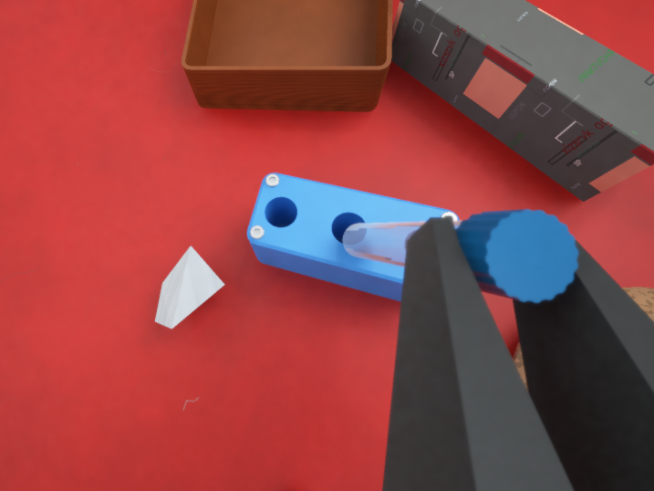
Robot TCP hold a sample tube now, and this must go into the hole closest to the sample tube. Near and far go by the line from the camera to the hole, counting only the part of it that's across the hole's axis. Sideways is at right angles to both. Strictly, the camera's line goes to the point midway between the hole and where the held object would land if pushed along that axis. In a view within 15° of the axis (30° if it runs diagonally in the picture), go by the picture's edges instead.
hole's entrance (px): (348, 228)
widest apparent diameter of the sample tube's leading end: 31 px
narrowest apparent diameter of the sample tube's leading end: 30 px
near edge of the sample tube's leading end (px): (351, 253)
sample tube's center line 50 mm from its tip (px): (411, 244)
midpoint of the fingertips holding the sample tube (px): (475, 226)
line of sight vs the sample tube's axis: 19 degrees
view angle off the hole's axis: 17 degrees
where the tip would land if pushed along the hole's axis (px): (357, 243)
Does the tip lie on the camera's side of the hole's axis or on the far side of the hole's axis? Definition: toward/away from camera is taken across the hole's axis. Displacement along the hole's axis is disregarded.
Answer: camera's side
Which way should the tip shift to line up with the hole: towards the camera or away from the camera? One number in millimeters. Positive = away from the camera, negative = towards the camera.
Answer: 5.0
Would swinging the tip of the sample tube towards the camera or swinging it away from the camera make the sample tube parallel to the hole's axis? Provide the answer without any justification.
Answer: towards
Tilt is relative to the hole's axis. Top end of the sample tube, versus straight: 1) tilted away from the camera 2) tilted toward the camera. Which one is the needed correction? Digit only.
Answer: 1
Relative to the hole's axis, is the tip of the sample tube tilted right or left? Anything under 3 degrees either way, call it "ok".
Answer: left
